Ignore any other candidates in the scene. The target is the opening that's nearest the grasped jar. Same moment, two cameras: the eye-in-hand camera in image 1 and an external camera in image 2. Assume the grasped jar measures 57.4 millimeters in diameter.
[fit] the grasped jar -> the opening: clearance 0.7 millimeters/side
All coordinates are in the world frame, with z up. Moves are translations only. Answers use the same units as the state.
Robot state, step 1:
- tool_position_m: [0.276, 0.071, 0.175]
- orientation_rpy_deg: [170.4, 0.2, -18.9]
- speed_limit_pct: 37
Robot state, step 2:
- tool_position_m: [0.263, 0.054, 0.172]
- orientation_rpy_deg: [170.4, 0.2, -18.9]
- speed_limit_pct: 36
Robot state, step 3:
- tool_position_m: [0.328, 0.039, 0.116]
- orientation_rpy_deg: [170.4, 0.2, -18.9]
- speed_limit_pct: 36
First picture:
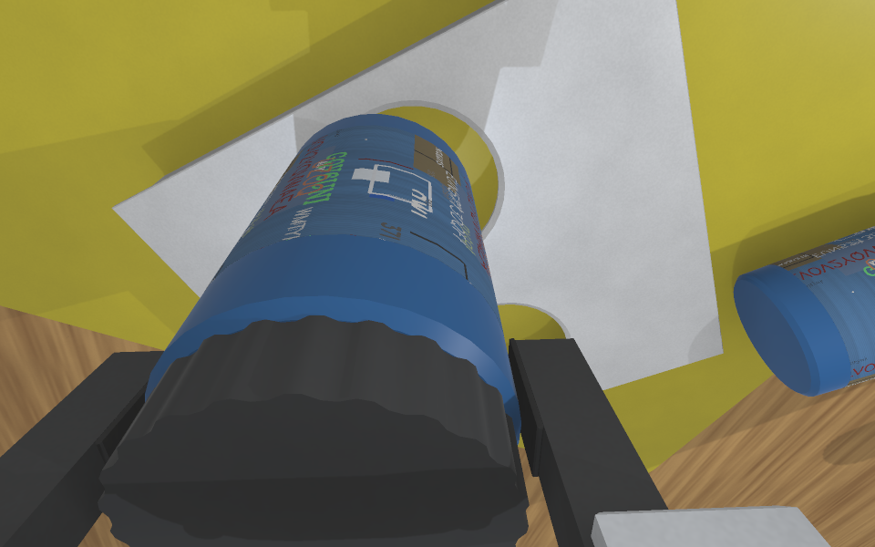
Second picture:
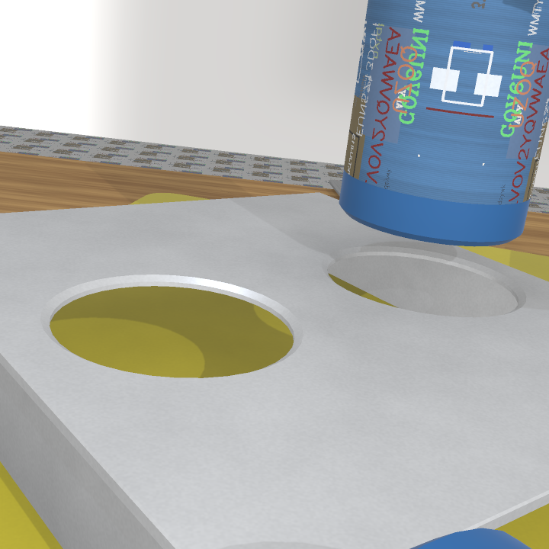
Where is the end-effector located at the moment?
[0.328, 0.039, 0.116]
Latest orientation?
[170.4, 0.2, -18.9]
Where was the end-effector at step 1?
[0.276, 0.071, 0.175]
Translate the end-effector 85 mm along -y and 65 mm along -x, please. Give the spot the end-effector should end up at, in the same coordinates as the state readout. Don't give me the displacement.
[0.263, -0.046, 0.116]
